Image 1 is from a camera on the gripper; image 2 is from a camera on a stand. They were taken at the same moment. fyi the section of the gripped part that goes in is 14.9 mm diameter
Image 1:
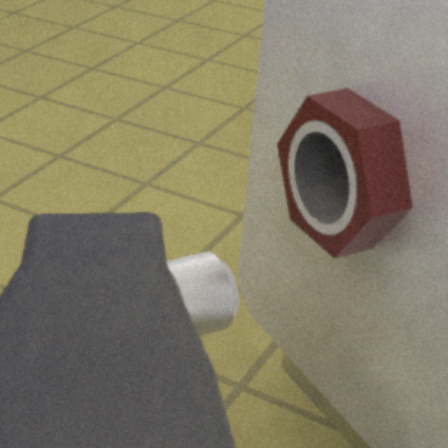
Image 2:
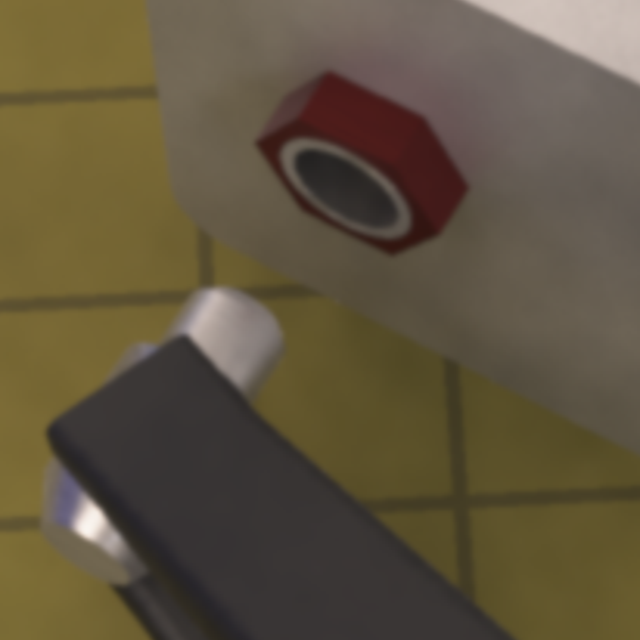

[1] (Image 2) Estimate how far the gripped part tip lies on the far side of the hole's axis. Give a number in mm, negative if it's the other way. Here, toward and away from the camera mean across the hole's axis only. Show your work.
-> Image 2: tip at [246, 312], hole at [345, 189]
Image 1: tip at [224, 288], hole at [320, 178]
Let g be the gap along the axis, d the offset away from image 2's camera, and s the offset to the right in image 2
s ≈ -2.0 mm
In image 2 it looks 21.0 mm out along the axis: 0.91 g + 0.42 d = 21.0
In image 1 it looks 15.8 mm across the axis (down is positive): 0.63 d + 0.77 s = 15.8
Solving: g = 10.4 mm, d = 27.5 mm
=> 27.5
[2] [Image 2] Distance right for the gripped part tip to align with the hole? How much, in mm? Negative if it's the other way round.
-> 2.0
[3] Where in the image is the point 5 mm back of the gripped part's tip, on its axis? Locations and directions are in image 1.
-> [200, 294]
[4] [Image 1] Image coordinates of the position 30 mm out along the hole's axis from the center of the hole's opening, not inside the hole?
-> [155, 216]
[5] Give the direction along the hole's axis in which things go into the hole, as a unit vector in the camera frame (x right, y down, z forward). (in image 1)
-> [0.91, -0.24, 0.33]
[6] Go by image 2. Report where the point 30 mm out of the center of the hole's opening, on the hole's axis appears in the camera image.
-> [224, 375]
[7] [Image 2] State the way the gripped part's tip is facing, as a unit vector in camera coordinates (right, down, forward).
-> [0.51, -0.81, 0.30]
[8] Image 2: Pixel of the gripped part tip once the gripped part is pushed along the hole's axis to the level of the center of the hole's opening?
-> [285, 253]
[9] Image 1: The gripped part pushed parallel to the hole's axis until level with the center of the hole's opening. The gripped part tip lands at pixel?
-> [272, 275]
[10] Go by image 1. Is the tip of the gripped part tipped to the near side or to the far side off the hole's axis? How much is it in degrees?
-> 0 degrees
